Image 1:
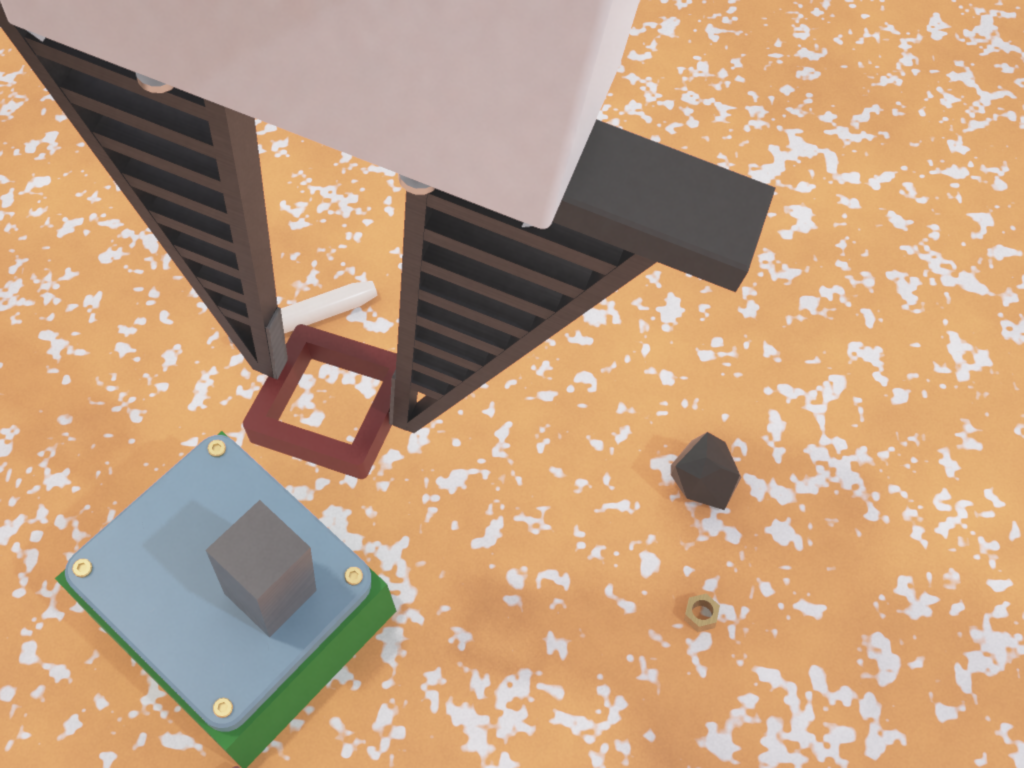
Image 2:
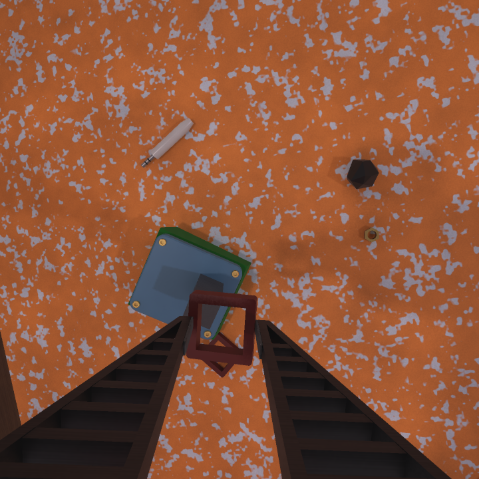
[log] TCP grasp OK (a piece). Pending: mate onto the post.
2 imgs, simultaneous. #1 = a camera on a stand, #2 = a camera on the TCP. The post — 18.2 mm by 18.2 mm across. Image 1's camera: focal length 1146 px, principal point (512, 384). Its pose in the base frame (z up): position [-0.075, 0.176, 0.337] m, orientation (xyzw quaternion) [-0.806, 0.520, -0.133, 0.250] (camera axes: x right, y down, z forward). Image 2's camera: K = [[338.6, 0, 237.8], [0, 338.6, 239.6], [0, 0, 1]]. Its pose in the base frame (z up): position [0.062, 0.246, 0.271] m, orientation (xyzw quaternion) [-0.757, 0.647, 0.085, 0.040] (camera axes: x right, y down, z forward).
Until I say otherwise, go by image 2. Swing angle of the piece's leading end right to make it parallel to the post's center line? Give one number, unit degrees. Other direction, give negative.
-10
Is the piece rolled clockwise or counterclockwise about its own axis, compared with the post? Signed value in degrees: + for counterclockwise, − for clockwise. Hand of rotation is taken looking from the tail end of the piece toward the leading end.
21
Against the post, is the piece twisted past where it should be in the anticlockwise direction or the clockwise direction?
anticlockwise
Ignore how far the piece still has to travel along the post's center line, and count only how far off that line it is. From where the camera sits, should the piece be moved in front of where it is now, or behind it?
behind
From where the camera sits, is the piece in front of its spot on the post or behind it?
in front
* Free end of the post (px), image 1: (258, 548)
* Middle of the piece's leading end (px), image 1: (333, 408)
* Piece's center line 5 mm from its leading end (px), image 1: (329, 395)
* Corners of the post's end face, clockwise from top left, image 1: (205, 550), (259, 499), (310, 547), (256, 599)
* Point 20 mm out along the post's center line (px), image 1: (251, 524)
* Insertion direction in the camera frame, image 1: [-0.12, 0.41, 0.90]
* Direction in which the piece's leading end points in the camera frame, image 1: [0.01, 0.52, 0.86]
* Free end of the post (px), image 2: (201, 310)
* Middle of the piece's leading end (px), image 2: (223, 324)
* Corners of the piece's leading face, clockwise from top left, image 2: (194, 289), (257, 295), (253, 358), (190, 351)
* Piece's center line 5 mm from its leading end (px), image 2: (221, 328)
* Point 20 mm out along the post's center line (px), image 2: (198, 323)
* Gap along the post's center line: 63.3 mm
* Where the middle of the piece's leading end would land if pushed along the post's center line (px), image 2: (226, 282)
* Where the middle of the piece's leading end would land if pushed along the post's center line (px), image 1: (338, 505)
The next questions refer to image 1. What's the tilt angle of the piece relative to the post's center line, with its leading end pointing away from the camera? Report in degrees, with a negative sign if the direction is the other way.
-8
